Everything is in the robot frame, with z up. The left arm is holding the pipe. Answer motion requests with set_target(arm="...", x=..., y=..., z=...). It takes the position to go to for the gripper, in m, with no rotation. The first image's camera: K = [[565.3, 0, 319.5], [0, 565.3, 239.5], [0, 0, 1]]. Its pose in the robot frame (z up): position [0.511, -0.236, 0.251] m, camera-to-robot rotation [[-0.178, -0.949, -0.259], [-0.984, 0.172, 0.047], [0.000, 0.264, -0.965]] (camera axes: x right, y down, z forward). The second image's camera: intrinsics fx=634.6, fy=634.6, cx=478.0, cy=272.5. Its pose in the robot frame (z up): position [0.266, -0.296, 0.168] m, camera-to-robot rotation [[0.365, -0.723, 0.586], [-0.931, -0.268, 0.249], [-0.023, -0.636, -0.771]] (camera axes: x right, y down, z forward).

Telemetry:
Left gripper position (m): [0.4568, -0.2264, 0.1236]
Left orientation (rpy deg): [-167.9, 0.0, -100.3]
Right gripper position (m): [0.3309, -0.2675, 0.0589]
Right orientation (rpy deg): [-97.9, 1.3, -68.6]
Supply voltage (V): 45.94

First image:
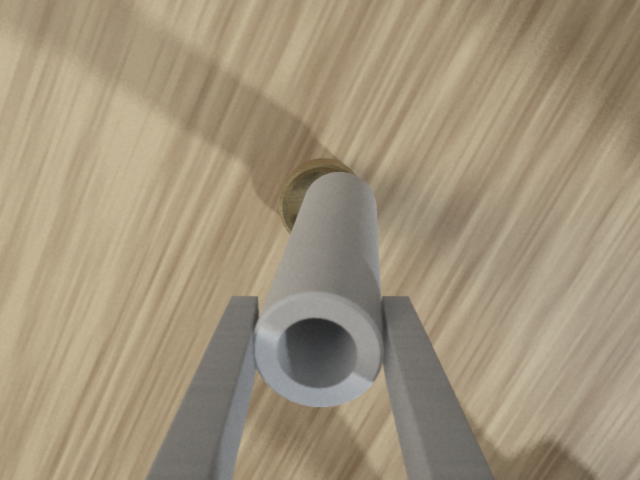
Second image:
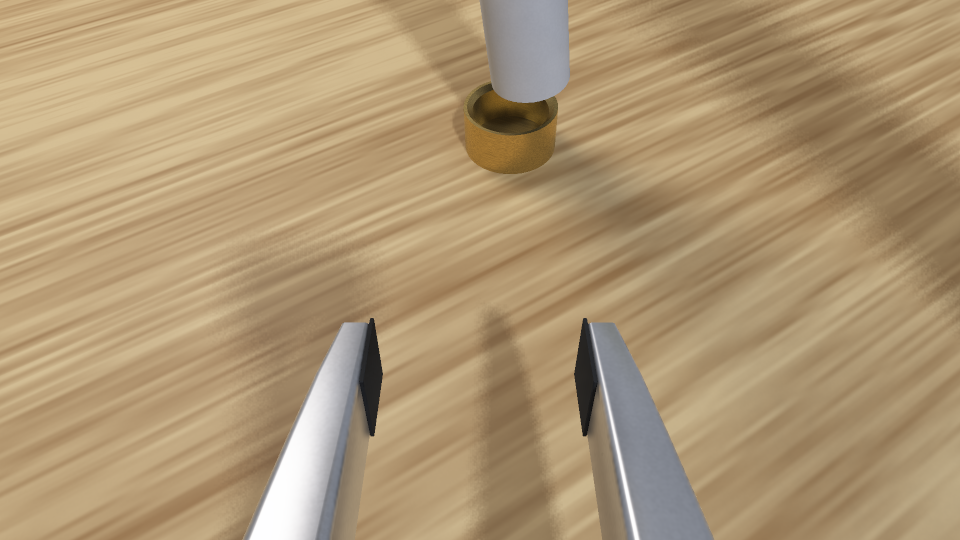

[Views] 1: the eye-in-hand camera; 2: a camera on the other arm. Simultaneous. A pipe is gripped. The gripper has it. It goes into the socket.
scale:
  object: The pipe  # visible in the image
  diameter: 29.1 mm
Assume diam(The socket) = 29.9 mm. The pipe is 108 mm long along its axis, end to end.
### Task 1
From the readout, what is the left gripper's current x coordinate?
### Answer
0.4568
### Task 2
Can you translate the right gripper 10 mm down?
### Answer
set_target(arm="right", x=0.3309, y=-0.2675, z=0.0489)
